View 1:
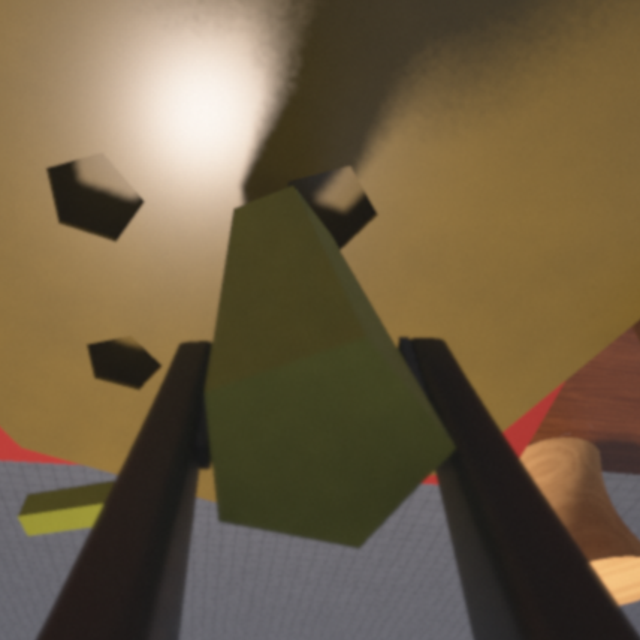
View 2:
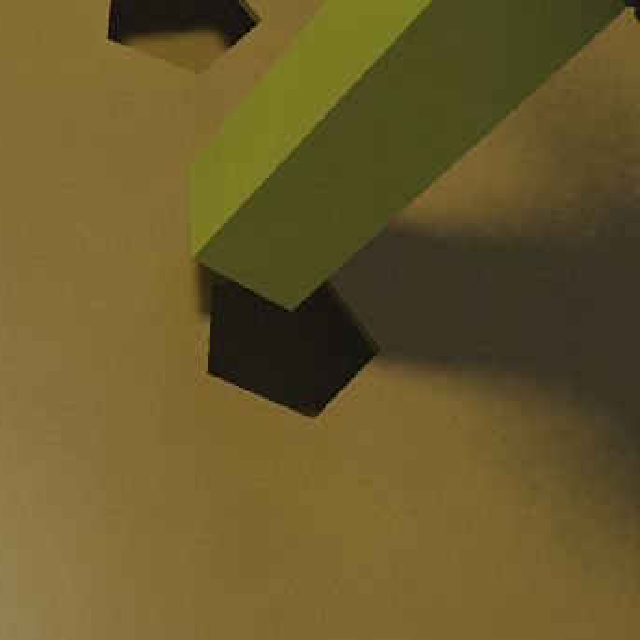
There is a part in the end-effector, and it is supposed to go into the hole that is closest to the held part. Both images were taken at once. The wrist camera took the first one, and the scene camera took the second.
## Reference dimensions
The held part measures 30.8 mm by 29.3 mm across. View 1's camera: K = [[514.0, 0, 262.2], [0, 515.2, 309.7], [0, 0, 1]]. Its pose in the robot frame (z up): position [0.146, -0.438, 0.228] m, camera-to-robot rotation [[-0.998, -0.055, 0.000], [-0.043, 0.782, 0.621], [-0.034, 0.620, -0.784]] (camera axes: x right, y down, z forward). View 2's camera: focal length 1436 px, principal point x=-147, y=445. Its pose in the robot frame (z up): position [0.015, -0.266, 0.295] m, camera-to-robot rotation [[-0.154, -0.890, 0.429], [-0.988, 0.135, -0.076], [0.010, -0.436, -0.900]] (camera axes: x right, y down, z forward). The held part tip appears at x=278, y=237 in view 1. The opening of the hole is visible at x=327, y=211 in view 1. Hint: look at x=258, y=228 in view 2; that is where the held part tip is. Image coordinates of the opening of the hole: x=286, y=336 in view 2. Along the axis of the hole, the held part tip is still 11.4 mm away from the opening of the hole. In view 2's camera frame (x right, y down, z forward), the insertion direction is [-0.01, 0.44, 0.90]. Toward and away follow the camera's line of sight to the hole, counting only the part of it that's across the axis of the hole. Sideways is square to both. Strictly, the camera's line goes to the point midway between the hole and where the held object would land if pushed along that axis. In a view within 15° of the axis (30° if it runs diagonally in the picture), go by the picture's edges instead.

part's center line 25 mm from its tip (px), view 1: x=282, y=261
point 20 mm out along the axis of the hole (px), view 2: x=321, y=273
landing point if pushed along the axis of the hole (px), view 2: x=242, y=265
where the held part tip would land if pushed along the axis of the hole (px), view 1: x=278, y=219
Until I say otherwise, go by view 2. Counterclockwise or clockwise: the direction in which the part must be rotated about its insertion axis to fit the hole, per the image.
clockwise
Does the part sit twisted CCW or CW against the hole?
It sits twisted 5° CCW.
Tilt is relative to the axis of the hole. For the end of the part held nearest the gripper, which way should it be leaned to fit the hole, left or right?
left
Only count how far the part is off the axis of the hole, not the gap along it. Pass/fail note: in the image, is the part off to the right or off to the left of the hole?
Off to the left
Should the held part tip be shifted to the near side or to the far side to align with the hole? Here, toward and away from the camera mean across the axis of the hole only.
near side
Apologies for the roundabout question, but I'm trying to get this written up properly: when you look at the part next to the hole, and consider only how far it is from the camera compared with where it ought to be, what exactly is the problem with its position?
It's too far from the camera
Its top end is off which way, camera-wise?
Away from the camera.
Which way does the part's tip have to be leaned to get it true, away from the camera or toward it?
Away
